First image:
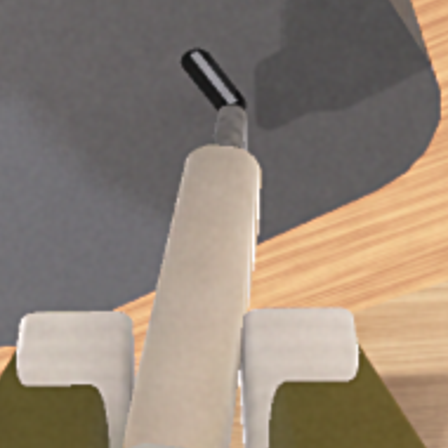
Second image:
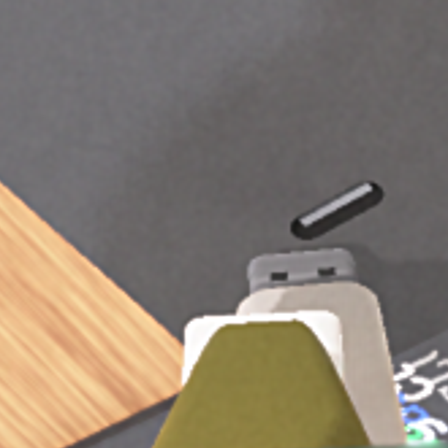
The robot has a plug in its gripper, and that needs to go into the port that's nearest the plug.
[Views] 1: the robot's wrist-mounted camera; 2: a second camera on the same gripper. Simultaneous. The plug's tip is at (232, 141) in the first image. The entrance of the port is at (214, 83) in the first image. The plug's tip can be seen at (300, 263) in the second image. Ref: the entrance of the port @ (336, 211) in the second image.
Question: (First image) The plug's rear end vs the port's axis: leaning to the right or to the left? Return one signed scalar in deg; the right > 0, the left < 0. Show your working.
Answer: Leading end at (232, 141)
30 mm back along its center line: (182, 422)
If it were straight, that would be at (252, 440)
The difference has a component of 68.6 px to the left
At about 15.4 px/mm, that's 68.6 / 15.4 = 4.5 mm
Its rear end leans asin(4.5 / 30) = 9° that way, so its leading end points to the right
Answer: -9
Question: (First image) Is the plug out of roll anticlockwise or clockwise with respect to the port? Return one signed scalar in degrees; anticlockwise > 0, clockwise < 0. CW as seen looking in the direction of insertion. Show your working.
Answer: Across its leading end, its midline runs from (218, 140) to (246, 142)
Matched to the port, that would run from (220, 146) to (244, 136)
So it's rolled about 32° clockwise
Answer: -32
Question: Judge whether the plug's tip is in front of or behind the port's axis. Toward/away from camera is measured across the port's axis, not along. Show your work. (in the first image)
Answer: The first image: leading end at (232, 141), port at (214, 83)
The second image: leading end at (300, 263), port at (336, 211)
Let g be the gap along the axis, d the offset away from the first image's camera, and s the offset to the right in the first image
s ≈ 1.3 mm
In the first image it looks 5.1 mm out along the axis: 0.61 g + 0.79 d - 0.01 s = 5.1
In the second image it looks -3.1 mm across the axis (right is positive): -1.0 d + 0.03 s = -3.1
Solving: g = 4.3 mm, d = 3.1 mm
Answer: Behind
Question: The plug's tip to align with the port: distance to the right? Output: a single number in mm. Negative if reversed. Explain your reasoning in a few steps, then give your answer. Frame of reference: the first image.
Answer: Leading end at (232, 141), port at (214, 83)
Gap along the axis ≈ 4.3 mm
Pushed straight in, it lands at (230, 110)
Its miss has a component of 14.3 px to the right
Scale that way ≈ 11.11 px/mm
Offset = 14.3 / 11.11 = 1.3 mm
Answer: -1.3
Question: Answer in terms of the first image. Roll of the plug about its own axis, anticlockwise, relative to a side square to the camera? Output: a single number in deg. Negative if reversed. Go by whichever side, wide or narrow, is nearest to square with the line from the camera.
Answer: 7
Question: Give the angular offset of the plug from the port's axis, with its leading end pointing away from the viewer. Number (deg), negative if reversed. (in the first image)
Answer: 3
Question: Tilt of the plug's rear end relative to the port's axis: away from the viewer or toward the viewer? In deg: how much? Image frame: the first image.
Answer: Toward, 3 deg
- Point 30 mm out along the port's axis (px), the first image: (227, 356)
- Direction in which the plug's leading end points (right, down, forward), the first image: [0.14, -0.53, 0.83]
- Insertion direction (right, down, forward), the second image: [-0.02, -0.58, 0.81]
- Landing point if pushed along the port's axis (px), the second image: (299, 227)
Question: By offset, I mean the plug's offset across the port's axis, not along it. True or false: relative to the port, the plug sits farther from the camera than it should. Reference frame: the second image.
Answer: True
